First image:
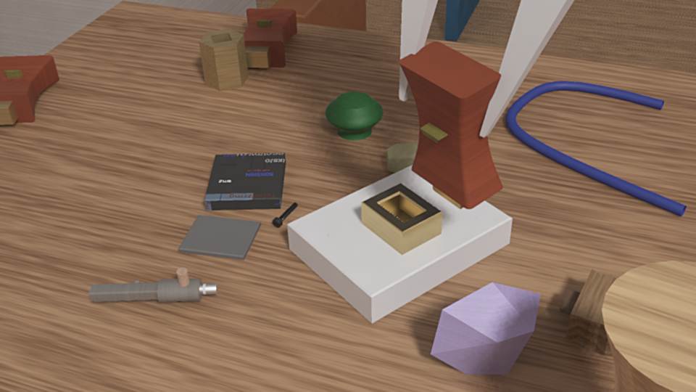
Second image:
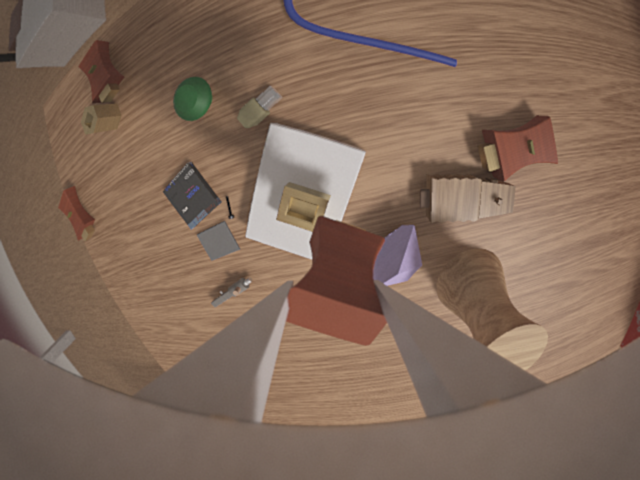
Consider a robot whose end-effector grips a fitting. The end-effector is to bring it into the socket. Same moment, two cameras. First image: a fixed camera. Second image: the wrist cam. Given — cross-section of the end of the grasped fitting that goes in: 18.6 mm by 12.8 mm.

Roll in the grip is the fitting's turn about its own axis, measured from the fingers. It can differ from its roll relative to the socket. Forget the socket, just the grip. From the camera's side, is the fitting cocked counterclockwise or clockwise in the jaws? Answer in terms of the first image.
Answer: clockwise
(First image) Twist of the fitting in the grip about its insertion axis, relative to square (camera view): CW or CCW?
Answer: CW
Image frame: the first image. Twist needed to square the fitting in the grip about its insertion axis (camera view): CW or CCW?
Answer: CCW
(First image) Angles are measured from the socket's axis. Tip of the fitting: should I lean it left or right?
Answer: Left.
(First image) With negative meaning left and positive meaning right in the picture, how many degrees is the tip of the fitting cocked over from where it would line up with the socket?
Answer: 6°
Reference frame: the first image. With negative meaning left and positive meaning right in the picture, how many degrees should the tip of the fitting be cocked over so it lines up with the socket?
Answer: -6°
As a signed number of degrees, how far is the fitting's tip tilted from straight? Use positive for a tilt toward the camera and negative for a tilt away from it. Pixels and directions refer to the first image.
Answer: -6°
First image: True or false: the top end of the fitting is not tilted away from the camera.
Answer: True
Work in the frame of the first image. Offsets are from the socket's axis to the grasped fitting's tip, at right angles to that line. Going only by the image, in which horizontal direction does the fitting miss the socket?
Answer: Rightward
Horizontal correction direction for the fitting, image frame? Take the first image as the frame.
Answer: left
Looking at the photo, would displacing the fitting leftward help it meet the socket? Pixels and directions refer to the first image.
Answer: Yes
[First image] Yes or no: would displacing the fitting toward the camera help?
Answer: No
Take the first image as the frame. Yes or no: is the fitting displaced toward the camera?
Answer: Yes
